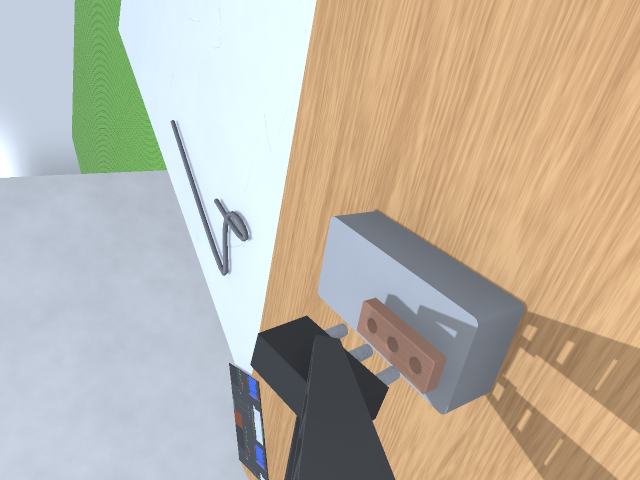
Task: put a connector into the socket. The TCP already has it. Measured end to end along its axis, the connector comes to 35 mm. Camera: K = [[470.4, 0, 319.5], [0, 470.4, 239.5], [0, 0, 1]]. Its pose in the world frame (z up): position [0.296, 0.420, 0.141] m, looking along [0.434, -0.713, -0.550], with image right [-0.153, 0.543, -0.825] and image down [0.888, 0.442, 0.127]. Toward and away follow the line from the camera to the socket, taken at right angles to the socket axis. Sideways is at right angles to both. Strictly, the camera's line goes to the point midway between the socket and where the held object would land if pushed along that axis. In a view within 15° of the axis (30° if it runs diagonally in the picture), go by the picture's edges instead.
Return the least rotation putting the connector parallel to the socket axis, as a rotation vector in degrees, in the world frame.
[11, 4, 0]
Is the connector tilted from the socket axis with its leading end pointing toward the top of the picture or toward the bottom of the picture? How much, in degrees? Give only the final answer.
up, 6°
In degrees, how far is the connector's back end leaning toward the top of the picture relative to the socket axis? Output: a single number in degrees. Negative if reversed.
-6
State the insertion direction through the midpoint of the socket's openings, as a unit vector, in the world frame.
[0.00, 0.00, -1.00]
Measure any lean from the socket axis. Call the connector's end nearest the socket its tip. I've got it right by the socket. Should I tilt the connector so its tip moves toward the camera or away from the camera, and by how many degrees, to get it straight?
Tip toward the camera, 10°
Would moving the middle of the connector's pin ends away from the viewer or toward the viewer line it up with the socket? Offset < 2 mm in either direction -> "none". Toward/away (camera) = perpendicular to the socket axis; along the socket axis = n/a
away
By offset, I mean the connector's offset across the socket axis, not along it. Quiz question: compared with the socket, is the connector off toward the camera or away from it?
Toward it
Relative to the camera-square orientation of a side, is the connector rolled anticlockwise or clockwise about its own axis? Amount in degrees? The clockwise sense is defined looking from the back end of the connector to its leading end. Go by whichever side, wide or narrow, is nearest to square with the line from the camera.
anticlockwise, 32°
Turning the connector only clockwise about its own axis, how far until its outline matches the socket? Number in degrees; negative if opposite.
-4
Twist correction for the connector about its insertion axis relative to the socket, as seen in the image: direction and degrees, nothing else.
counterclockwise 4°
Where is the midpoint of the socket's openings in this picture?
(391, 344)
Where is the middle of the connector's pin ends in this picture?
(367, 350)
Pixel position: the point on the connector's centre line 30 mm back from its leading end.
(304, 381)
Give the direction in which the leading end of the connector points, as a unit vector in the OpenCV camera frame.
[0.70, -0.15, 0.70]
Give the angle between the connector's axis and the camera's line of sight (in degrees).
45°
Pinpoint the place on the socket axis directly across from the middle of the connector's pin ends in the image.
(362, 354)
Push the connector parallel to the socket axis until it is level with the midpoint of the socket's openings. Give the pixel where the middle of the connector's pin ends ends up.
(396, 340)
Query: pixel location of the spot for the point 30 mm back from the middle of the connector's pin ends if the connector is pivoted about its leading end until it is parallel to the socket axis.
(292, 375)
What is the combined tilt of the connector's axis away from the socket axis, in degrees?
11°
